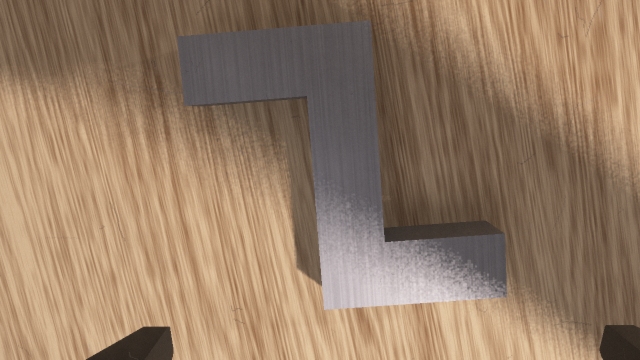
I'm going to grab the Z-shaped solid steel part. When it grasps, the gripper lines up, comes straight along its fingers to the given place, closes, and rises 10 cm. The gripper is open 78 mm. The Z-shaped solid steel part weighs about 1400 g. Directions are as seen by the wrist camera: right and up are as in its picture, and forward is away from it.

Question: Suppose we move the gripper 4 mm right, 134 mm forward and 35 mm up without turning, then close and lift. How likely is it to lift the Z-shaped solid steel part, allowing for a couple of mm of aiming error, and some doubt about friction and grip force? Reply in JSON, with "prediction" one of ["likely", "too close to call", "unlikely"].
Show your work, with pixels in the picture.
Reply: Open fingertips: (268, 167) and (444, 165)
Their height above the table: 17 mm
Way in: clear.
The fingers overlap it by 11 mm from their tips.
Width at the pads: 28 mm
Once gripped, the pads press on it head-on.
Weight: about 1400 g
Center of mass: (345, 167)
The pads can hold that.
Answer: {"prediction": "likely"}

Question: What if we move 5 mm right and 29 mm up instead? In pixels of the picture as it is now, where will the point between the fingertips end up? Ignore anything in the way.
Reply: (411, 176)

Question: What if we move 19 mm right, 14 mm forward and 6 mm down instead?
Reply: (468, 345)

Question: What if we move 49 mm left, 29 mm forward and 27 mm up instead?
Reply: (162, 185)
